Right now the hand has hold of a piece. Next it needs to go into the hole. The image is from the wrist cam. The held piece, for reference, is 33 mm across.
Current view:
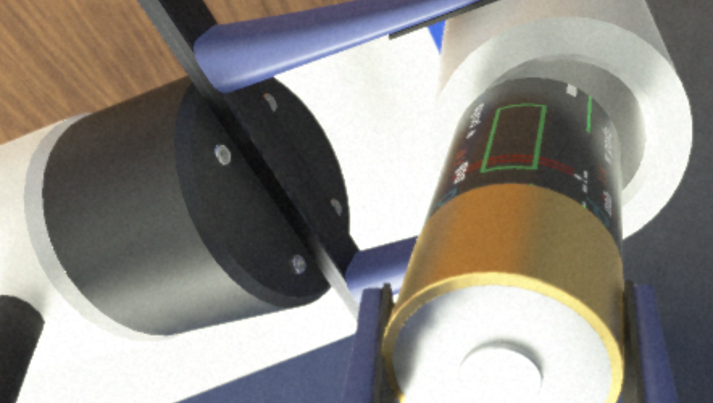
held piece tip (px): (535, 159)
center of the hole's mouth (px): (560, 149)
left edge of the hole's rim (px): (475, 160)
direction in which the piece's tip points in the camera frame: [0.10, -0.64, 0.76]
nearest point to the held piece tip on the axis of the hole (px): (563, 169)
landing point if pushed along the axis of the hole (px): (533, 139)
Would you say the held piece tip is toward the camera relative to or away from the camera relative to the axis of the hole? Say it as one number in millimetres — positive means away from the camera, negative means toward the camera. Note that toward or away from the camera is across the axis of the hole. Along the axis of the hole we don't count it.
-3.0
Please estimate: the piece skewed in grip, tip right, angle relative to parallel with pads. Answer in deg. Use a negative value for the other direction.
+6
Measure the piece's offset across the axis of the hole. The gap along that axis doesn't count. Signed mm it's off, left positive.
5.2 mm
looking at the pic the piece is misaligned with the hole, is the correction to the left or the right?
to the right
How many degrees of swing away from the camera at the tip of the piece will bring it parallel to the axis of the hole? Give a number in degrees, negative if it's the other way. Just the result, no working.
-1
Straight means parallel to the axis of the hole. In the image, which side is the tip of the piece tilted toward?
Right
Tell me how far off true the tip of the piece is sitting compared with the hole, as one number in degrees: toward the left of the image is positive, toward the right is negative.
-7°
